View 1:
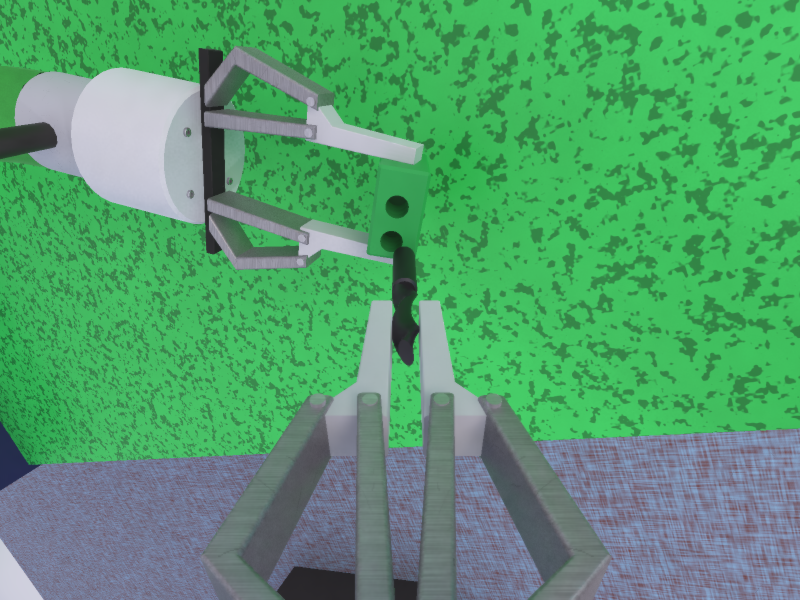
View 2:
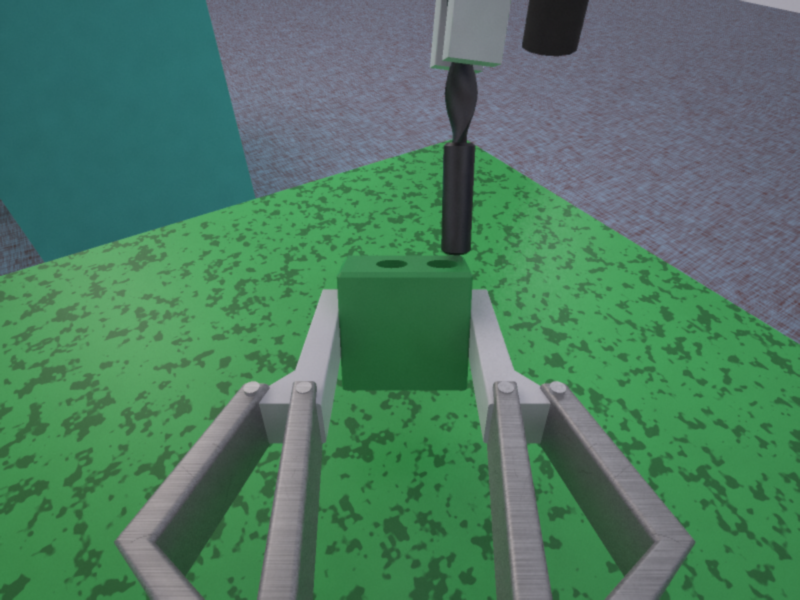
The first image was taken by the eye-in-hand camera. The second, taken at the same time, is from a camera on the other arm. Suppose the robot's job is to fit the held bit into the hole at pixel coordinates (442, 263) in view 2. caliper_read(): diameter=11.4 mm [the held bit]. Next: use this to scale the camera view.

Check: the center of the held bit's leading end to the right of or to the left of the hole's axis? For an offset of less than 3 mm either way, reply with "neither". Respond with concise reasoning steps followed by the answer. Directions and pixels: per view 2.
Leading end at (455, 252), hole at (442, 263)
Gap along the axis ≈ 2.5 mm
Pushed straight in, it lands at (455, 258)
Its miss has a component of 13.0 px to the right
Scale that way ≈ 2.64 px/mm
Offset = 13.0 / 2.64 = 4.9 mm
=> Right

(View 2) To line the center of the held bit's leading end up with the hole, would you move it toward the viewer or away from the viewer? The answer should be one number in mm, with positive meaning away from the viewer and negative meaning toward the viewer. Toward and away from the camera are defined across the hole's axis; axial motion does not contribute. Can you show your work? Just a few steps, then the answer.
View 2: leading end at (455, 252), hole at (442, 263)
View 1: leading end at (403, 255), hole at (391, 241)
Let g be the gap along the axis, d the offset away from view 2's camera, and s the offset to the right in view 2
s ≈ 4.9 mm
In view 2 it looks 4.5 mm out along the axis: 0.96 g + 0.26 d = 4.5
In view 1 it looks 7.0 mm across the axis (right is positive): 0.98 d - 0.18 s = 7.0
Solving: g = 2.5 mm, d = 8.0 mm
=> -8.0

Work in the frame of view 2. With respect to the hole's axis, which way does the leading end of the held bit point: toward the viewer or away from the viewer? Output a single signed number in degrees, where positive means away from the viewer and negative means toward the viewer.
-1

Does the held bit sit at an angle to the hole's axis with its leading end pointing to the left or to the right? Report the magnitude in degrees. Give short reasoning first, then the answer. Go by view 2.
Leading end at (455, 252)
50 mm back along its center line: (460, 113)
If it were straight, that would be at (461, 112)
The difference has a component of 0.5 px to the left
At about 2.88 px/mm, that's 0.5 / 2.88 = 0.2 mm
Its back end leans asin(0.2 / 50) = 0° that way
=> 0°
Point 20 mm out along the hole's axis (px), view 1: (390, 256)
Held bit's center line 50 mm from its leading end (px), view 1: (405, 300)
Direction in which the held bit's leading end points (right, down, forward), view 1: [-0.01, -0.47, 0.88]
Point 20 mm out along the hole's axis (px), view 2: (443, 209)
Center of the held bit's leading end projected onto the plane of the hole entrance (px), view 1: (403, 253)
